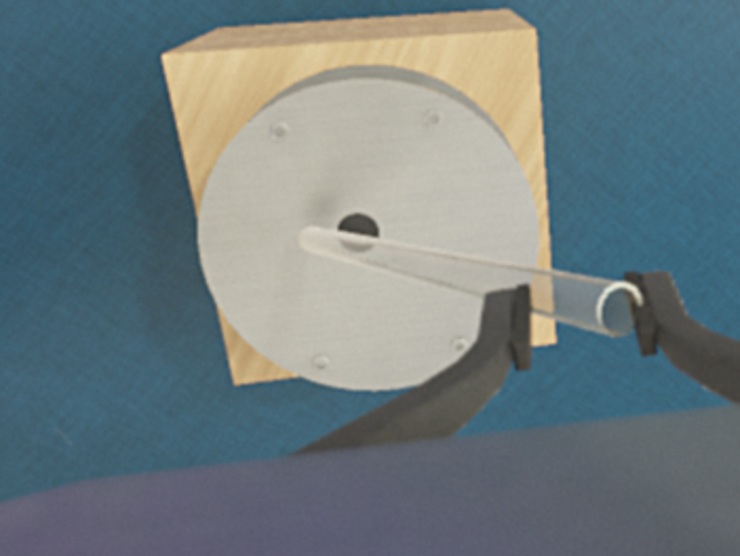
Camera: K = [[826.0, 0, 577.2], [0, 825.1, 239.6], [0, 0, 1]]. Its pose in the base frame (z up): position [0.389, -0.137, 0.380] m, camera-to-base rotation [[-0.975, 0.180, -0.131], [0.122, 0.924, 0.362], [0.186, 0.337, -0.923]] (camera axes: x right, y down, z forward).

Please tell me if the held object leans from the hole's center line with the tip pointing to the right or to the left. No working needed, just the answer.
left
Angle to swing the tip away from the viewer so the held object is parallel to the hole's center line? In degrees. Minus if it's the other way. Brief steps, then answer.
Tip at (311, 239)
50 mm back along its center line: (363, 251)
If it were straight, that would be at (288, 307)
The difference has a component of 63.1 px toward the viewer
At about 3.73 px/mm, that's 63.1 / 3.73 = 16.9 mm
Its back end leans asin(16.9 / 50) = 20° that way, so its tip points away from the viewer
Final answer: -20
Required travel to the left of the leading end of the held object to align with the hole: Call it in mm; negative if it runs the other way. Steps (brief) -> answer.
Tip at (311, 239), hole at (358, 233)
Gap along the axis ≈ 12.2 mm
Pushed straight in, it lands at (315, 226)
Its miss has a component of 42.9 px to the left
Scale that way ≈ 3.28 px/mm
Offset = 42.9 / 3.28 = 13.1 mm
Final answer: -13.1
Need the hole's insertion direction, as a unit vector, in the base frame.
[0.00, 0.00, -1.00]
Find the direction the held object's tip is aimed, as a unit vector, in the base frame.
[0.40, 0.18, -0.90]
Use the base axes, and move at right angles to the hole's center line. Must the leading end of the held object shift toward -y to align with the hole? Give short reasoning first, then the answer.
Move to the right ≈ 13.1 mm, along [-0.90, 0.43, 0.00]
Move away from the viewer ≈ -1.0 mm, along [0.43, 0.90, 0.00]
y: 13.1 × 0.43 + -1.0 × 0.9 = 4.7 mm
Final answer: no
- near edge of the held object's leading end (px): (313, 226)
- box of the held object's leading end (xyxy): [298, 226, 323, 251]
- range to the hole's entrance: 27.3 cm
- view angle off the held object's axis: 15°
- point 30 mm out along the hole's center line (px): (351, 267)
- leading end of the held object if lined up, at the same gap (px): (355, 246)
